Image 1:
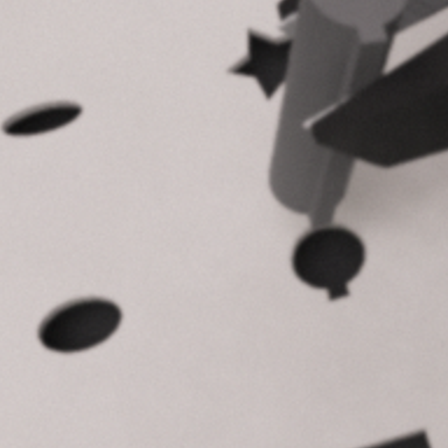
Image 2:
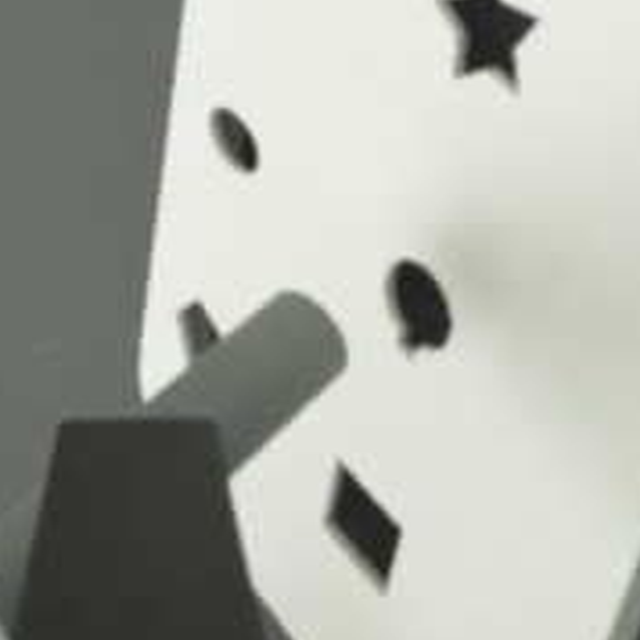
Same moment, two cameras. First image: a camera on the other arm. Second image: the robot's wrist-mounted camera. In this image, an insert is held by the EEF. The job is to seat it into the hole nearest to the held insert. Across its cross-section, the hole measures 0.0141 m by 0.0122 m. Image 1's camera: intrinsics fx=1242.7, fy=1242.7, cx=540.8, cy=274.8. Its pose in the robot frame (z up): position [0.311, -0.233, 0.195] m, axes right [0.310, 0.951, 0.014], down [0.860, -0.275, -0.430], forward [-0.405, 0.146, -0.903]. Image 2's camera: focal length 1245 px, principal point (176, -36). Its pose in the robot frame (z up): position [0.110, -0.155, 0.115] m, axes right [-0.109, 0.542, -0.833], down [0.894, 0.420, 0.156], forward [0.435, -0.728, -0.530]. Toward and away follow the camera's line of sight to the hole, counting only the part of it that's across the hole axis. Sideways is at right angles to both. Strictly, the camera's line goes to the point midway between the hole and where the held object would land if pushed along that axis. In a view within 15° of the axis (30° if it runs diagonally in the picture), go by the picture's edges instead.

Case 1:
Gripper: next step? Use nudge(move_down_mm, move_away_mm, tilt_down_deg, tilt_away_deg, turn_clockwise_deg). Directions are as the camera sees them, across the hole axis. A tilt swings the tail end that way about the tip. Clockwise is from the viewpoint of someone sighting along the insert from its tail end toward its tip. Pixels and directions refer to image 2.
nudge(1.7, 3.0, -15, 4, 1)
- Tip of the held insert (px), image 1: (308, 179)
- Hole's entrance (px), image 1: (328, 254)
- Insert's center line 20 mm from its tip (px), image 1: (324, 113)
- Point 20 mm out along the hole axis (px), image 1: (309, 195)
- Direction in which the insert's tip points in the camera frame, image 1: [-0.28, 0.38, 0.88]
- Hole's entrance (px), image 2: (415, 306)
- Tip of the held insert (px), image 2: (307, 334)
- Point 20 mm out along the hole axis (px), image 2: (293, 356)
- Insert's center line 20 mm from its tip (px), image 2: (193, 434)
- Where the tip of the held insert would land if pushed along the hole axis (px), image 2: (423, 287)
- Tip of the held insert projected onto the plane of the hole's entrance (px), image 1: (325, 236)
